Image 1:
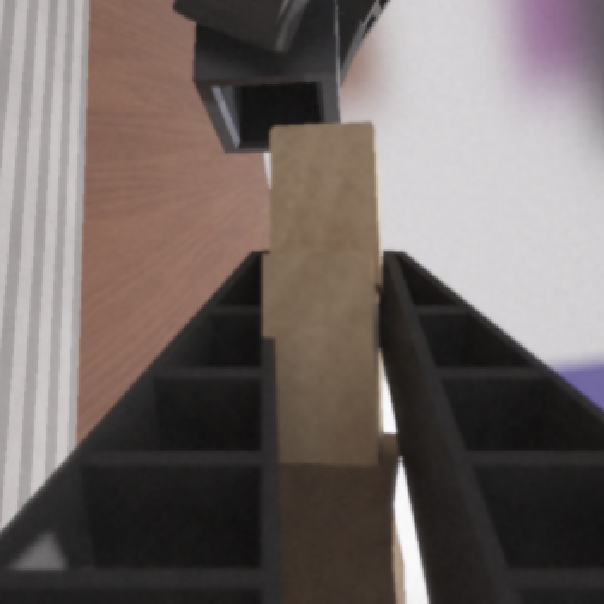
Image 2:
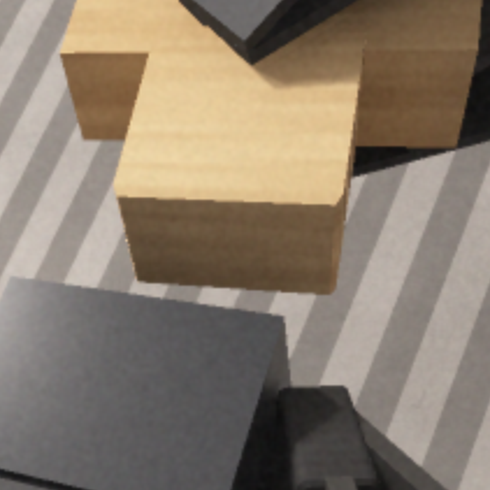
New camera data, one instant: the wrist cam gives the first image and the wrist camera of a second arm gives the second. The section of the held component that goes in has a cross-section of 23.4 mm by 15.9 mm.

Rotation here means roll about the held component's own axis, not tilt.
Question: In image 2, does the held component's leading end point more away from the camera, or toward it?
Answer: toward
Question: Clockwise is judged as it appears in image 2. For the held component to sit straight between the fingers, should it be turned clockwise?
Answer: no
